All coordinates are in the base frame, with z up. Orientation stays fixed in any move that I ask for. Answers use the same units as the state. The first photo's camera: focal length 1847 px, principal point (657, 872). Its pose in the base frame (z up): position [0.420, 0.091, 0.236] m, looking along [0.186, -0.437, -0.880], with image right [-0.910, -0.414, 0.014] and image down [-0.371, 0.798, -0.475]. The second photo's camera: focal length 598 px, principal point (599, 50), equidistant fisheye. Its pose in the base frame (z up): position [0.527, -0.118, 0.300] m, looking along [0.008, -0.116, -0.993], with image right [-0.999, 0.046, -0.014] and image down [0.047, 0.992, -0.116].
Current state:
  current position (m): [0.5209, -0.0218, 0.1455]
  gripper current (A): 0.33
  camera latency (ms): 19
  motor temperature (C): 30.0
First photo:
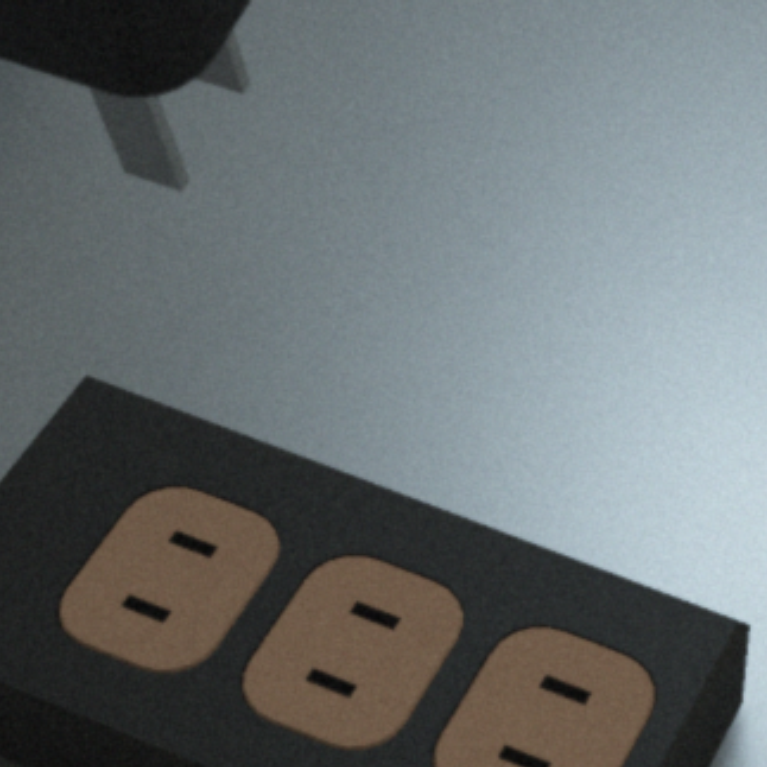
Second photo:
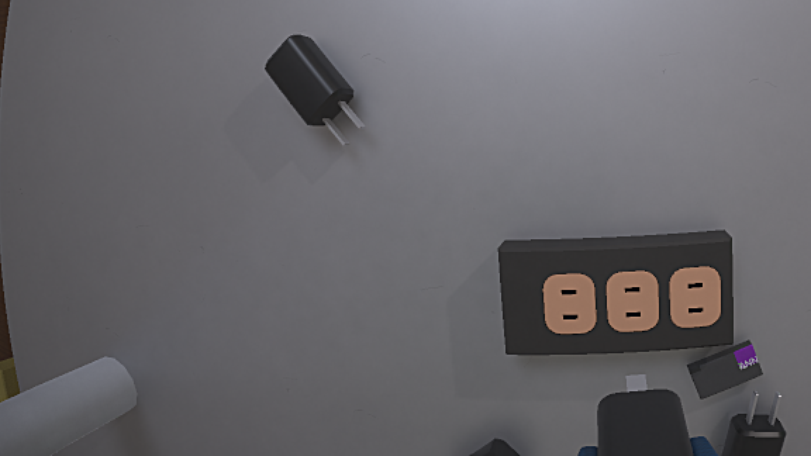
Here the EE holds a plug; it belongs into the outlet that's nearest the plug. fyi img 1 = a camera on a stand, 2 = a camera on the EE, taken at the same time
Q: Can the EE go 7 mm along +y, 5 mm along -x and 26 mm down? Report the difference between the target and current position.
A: [-0.0050, 0.0070, -0.0260]
